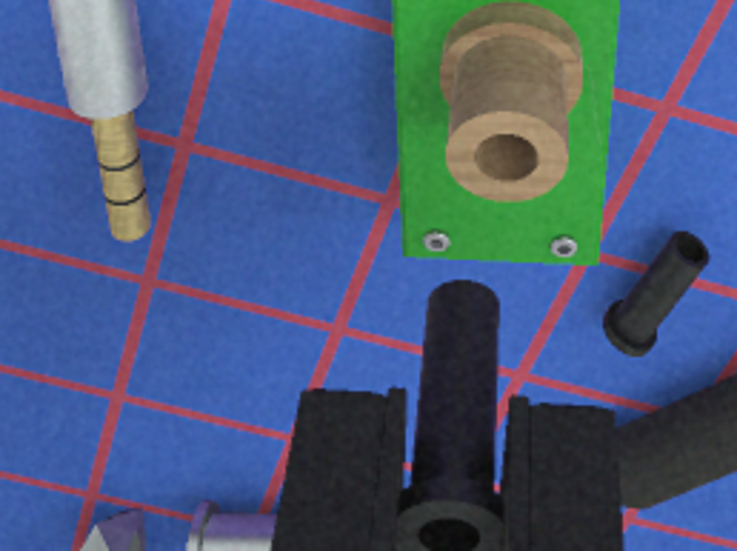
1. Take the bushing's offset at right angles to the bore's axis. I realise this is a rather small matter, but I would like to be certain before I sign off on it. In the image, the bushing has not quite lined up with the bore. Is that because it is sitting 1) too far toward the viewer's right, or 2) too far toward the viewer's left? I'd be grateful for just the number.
2
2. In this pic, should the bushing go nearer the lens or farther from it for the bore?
Farther
